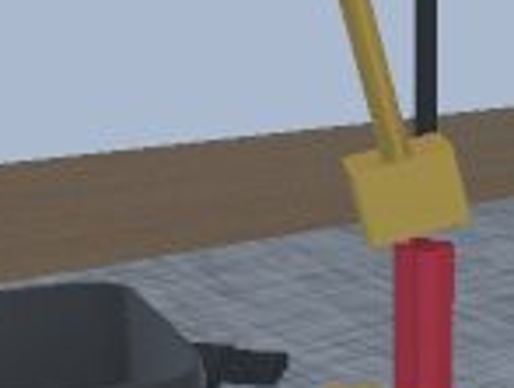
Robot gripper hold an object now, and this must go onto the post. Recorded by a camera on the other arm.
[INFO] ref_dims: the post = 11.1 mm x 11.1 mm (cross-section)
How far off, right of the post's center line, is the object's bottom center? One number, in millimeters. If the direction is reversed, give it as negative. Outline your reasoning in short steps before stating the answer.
Bottom at x=415, y=224, post at x=423, y=244
Gap along the axis ≈ 2.9 mm
Pushed straight on, it lands at x=415, y=239
Its miss has a component of 8.1 px left
Scale that way ≈ 5.27 px/mm
Offset = 8.1 / 5.27 = 1.5 mm
=> -1.5
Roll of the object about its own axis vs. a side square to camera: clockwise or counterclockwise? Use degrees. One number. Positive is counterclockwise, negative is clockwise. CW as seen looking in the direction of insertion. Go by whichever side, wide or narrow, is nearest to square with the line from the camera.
+4
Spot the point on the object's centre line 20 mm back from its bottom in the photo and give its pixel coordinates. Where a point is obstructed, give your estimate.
x=388, y=124
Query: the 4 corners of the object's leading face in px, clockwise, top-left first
x=360, y=228, x=455, y=201, x=473, y=221, x=371, y=250
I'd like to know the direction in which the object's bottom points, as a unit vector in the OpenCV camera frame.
[0.24, 0.93, 0.28]
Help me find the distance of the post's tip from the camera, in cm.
25.1 cm
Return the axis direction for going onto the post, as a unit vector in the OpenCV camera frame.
[-0.01, 0.97, 0.26]
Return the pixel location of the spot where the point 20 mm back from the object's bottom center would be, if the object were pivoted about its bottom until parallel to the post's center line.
x=415, y=120
